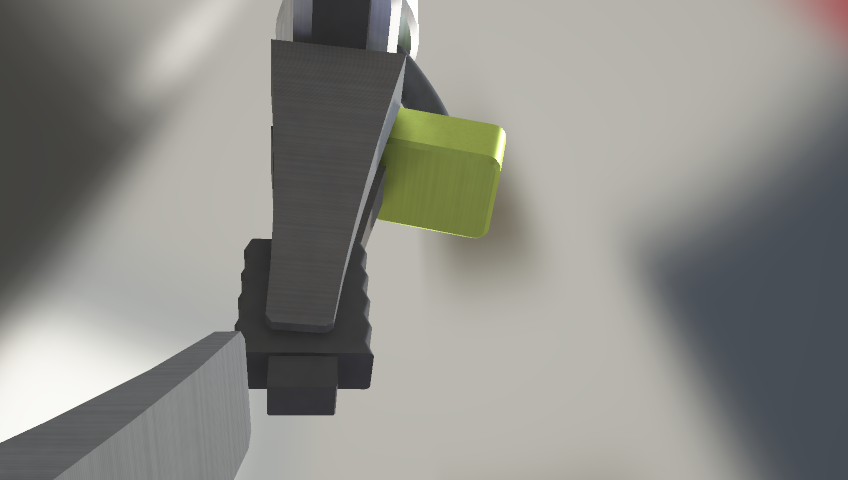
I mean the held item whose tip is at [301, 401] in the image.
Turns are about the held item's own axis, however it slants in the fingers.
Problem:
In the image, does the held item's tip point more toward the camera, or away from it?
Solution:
Toward
